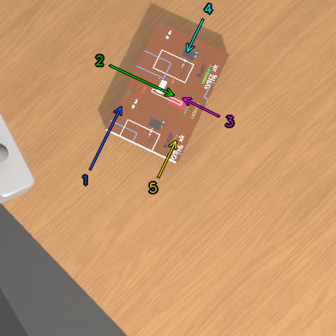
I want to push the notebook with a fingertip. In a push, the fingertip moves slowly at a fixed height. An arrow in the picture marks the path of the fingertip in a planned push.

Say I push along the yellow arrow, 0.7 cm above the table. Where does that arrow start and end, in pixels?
From (158, 177) to (175, 141)

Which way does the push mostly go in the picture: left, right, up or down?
up

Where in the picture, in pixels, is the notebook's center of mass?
(168, 92)

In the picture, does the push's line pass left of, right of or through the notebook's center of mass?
Right of it

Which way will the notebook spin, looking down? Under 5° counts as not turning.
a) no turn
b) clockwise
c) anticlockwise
c
